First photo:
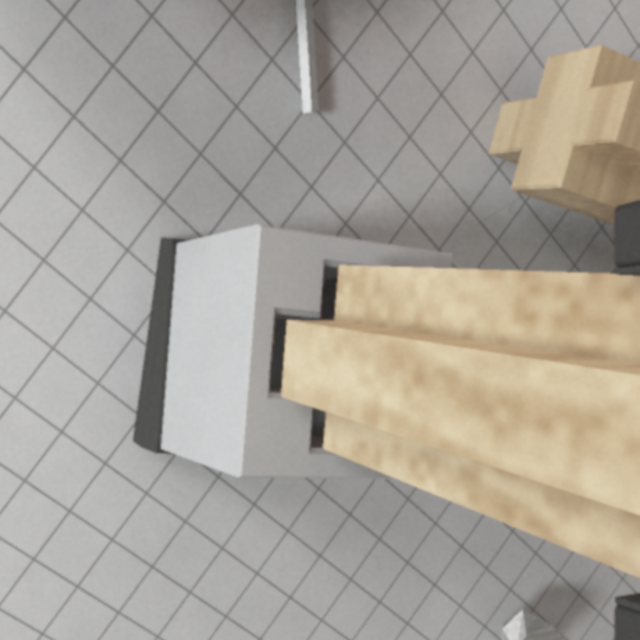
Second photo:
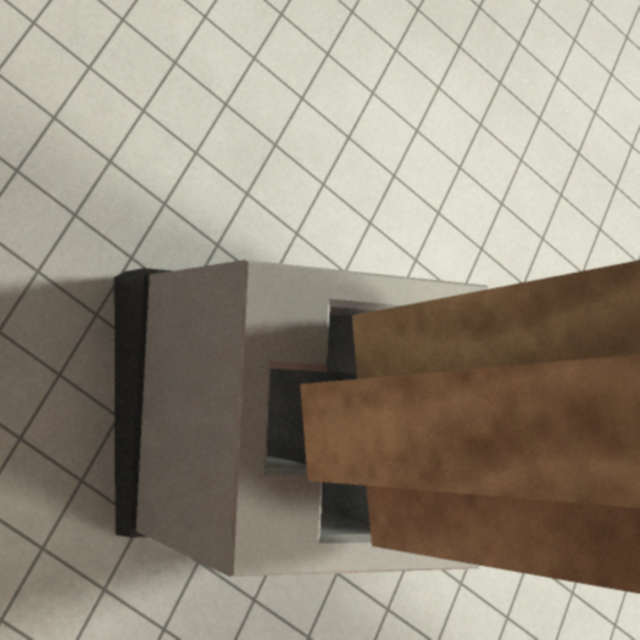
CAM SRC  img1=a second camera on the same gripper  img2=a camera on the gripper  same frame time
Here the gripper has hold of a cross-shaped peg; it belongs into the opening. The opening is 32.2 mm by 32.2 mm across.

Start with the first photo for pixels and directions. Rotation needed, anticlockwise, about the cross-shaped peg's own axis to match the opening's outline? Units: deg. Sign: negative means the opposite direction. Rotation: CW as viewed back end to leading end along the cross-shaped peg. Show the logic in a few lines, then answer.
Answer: Across its leading end, its midline runs from (351, 442) to (367, 270)
Matched to the opening, that would run from (346, 442) to (372, 270)
So it's rolled about 4° anticlockwise
Final answer: -4
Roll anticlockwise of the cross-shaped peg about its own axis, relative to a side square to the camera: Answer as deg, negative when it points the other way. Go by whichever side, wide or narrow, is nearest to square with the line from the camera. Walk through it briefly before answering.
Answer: Across its leading end, its midline runs from (351, 442) to (367, 270)
Square to the camera, that would run from (339, 441) to (379, 272)
So it's rolled about 10° anticlockwise
Final answer: 10
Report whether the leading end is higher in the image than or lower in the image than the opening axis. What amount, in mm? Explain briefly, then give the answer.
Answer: Leading end at (359, 357), opening at (352, 359)
Gap along the axis ≈ 3.6 mm
Pushed straight in, it lands at (345, 356)
Its miss has a component of 2.0 px toward the top of the picture
Scale that way ≈ 5.63 px/mm
Offset = 2.0 / 5.63 = 0.4 mm
Final answer: Higher, 0.4 mm
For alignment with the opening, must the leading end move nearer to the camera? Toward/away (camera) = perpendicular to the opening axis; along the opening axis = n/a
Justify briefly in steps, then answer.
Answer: The first photo: leading end at (359, 357), opening at (352, 359)
The second photo: leading end at (396, 426), opening at (369, 421)
Let g be the gap along the axis, d the offset away from the first photo's camera, and s the offset downward in the first photo
s ≈ -0.4 mm
In the first photo it looks 1.1 mm out along the axis: 0.65 g + 0.76 d = 1.1
In the second photo it looks 3.6 mm out along the axis: 0.63 g - 0.77 d - 0.07 s = 3.6
Solving: g = 3.6 mm, d = -1.7 mm
Final answer: No
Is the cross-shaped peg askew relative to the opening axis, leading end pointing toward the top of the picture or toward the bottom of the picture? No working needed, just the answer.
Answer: Up
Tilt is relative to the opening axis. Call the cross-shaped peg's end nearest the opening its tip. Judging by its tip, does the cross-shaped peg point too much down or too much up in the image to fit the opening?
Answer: up
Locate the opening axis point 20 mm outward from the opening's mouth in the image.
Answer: (443, 365)
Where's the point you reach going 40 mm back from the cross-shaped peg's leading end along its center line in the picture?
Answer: (589, 405)
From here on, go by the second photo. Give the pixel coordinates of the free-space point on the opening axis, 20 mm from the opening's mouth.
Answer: (479, 436)
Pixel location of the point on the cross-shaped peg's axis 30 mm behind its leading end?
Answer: (590, 424)
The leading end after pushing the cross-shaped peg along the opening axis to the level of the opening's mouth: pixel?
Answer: (378, 424)
